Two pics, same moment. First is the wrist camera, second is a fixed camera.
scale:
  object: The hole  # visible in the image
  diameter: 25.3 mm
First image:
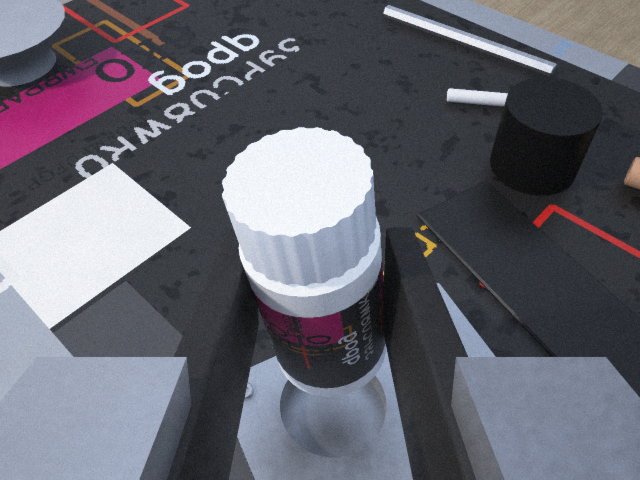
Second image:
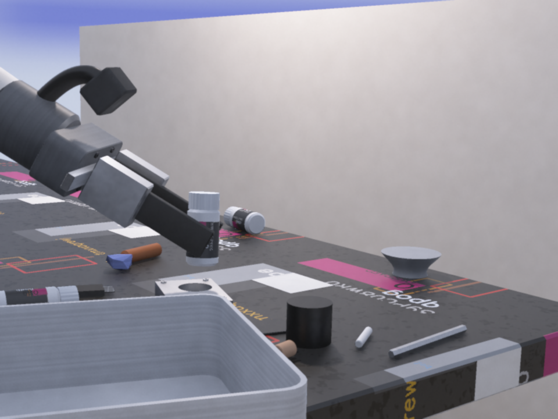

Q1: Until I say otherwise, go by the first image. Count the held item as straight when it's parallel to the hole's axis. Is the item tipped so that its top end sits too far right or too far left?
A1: left

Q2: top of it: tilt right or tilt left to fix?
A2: right

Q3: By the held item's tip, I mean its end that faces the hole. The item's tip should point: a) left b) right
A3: a

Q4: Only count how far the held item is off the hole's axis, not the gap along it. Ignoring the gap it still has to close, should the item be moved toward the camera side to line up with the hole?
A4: Yes

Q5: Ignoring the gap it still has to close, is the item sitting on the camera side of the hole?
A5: No

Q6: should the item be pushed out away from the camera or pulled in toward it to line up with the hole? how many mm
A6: pulled in toward the camera, 5 mm
